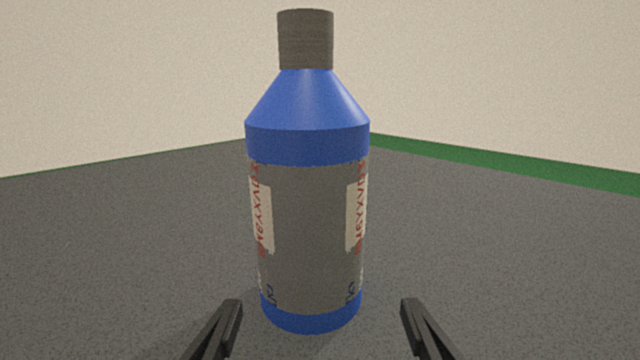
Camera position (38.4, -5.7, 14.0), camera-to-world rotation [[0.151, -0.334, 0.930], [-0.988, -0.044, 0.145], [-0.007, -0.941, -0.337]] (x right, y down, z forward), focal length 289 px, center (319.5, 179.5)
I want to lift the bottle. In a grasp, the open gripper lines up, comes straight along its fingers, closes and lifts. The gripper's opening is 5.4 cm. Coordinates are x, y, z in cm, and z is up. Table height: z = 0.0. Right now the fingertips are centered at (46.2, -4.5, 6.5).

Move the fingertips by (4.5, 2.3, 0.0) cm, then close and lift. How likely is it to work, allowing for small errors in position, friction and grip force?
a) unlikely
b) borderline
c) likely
a

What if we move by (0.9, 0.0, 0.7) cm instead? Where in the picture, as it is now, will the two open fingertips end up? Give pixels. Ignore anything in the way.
(251, 273) and (398, 272)

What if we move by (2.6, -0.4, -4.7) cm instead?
(282, 345) and (394, 344)
